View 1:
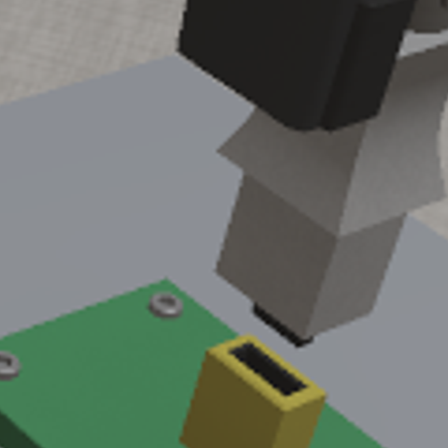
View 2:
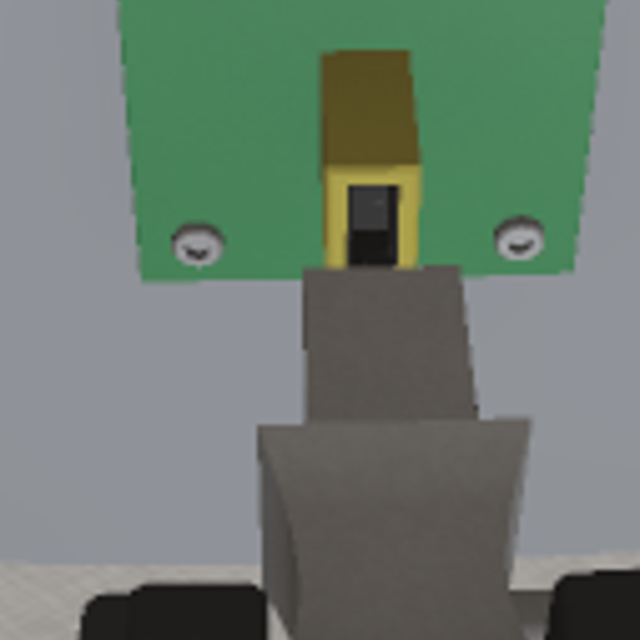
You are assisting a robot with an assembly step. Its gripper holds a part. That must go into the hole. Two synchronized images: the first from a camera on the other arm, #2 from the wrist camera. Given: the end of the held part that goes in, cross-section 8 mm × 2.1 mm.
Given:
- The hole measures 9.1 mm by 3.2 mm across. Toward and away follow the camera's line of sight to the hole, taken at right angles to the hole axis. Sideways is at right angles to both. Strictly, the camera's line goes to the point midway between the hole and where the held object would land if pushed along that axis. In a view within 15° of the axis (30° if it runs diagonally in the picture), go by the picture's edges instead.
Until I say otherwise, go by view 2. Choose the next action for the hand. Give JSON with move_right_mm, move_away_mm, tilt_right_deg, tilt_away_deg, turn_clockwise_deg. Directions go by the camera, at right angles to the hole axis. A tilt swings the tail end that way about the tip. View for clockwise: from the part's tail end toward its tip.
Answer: {"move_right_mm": 0.0, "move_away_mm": 0.0, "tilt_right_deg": 0, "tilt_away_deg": 0, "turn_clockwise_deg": 0}

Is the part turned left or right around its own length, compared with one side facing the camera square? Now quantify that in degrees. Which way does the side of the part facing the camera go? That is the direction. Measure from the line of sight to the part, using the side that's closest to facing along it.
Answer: right, 4 degrees
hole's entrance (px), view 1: x=267, y=368
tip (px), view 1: x=280, y=328
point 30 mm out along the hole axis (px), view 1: x=337, y=155
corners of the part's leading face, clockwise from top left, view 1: x=251, y=313, x=263, y=308, x=309, y=343, x=297, y=348
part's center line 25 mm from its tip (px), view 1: x=339, y=147
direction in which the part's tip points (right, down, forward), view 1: [-0.09, 0.76, 0.64]
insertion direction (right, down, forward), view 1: [-0.09, 0.76, 0.64]
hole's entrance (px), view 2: x=372, y=232
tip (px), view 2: x=376, y=286
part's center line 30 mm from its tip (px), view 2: x=398, y=612
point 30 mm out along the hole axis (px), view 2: x=393, y=538
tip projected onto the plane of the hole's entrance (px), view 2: x=372, y=232
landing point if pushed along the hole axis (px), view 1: x=267, y=368
